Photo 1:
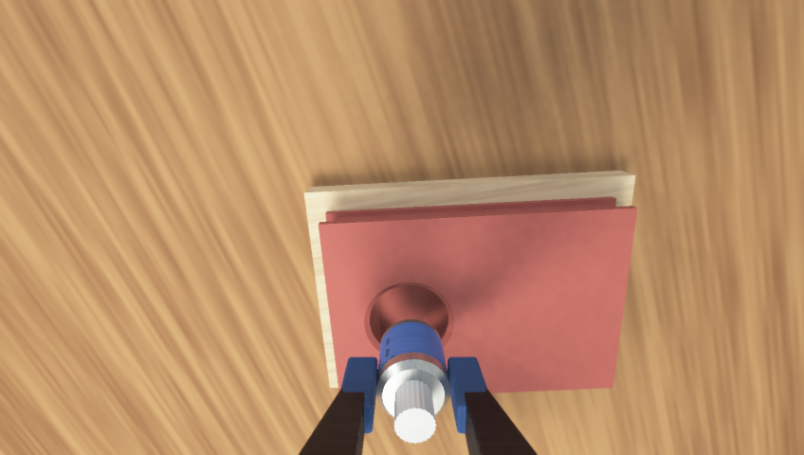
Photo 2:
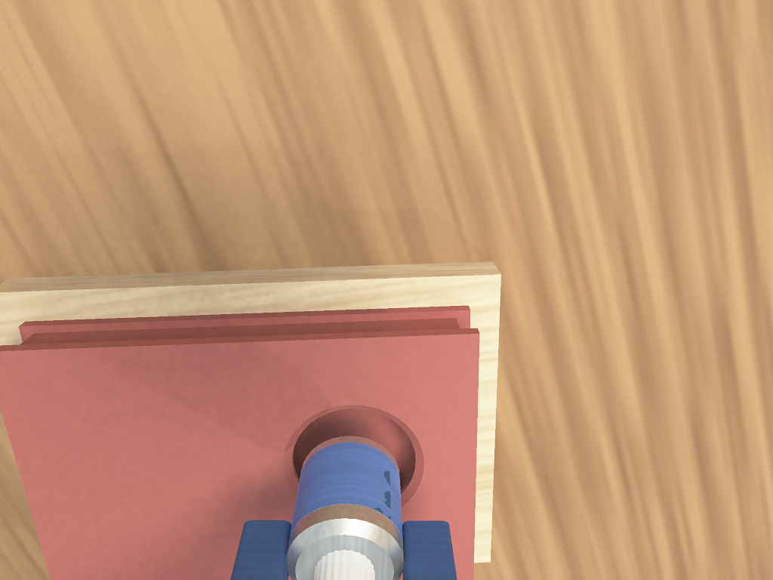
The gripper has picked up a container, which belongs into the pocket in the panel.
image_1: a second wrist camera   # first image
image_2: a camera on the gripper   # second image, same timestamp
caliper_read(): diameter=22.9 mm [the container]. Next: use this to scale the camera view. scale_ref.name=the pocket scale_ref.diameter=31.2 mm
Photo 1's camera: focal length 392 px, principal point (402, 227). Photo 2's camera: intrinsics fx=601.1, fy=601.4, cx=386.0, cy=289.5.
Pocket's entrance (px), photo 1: (409, 323)
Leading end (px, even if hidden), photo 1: (410, 344)
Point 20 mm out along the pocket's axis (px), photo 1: (410, 354)
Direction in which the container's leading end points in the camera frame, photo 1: [-0.01, -0.26, 0.97]
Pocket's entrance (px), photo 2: (353, 466)
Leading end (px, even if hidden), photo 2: (350, 470)
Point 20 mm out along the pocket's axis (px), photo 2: (350, 523)
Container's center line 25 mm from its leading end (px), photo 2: (345, 555)
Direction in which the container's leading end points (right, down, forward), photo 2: [-0.01, -0.40, 0.92]
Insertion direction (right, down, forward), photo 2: [-0.02, -0.35, 0.94]
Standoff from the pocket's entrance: 7.5 mm
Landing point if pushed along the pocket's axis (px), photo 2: (351, 451)
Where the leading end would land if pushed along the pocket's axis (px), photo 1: (410, 332)
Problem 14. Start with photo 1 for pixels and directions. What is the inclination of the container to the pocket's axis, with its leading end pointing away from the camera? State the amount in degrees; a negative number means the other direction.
3
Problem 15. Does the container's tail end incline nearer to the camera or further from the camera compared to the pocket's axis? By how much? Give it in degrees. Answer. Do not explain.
Nearer, 3°
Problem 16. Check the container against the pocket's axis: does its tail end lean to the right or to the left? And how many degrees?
0°
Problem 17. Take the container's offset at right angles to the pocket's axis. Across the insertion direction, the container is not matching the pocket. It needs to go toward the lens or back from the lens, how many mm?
Toward the lens, 4.4 mm.
